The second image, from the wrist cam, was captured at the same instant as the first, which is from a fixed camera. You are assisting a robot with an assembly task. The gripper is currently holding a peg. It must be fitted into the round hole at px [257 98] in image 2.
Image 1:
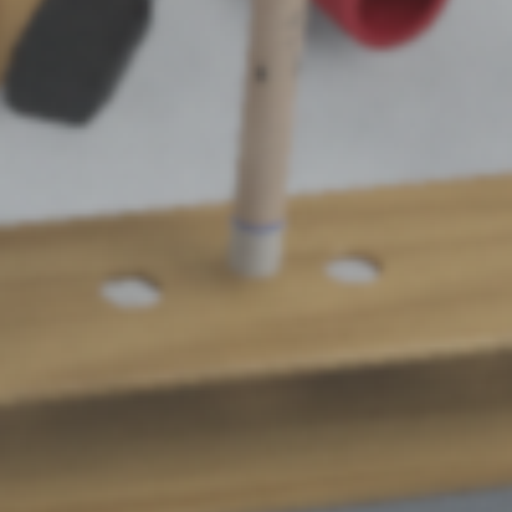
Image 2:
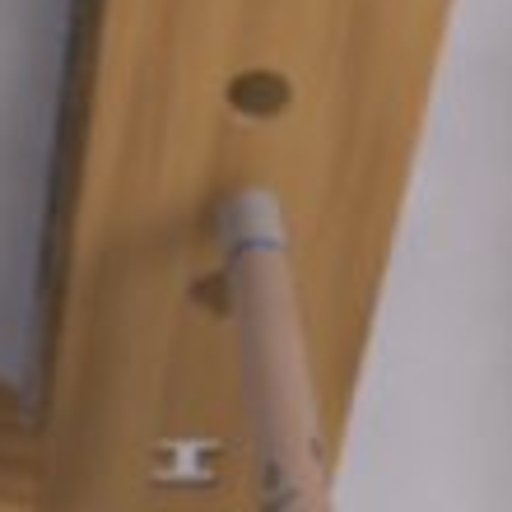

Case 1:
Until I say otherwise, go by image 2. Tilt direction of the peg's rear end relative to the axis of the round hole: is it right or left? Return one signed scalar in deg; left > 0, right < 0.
0

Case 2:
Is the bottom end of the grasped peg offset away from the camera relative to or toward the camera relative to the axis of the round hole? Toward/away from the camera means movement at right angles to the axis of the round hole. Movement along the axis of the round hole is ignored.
away

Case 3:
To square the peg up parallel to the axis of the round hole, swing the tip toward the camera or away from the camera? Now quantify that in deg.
0°

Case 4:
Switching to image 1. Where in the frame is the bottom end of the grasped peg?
[253, 262]

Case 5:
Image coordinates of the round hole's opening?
[352, 264]

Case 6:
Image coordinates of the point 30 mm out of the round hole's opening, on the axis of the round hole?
[376, 46]

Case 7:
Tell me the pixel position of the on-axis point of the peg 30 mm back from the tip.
[274, 42]

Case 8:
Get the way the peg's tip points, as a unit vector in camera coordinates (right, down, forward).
[-0.08, 0.84, 0.54]

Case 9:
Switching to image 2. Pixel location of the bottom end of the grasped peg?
[248, 211]

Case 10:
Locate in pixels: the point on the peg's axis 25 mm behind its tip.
[285, 442]

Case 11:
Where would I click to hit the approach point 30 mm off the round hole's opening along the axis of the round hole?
[305, 366]

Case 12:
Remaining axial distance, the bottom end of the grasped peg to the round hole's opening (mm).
2 mm

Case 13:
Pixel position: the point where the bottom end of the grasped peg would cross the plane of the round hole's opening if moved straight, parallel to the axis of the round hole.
[246, 193]

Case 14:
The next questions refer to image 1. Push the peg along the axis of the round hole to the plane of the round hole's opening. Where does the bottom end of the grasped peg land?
[251, 279]
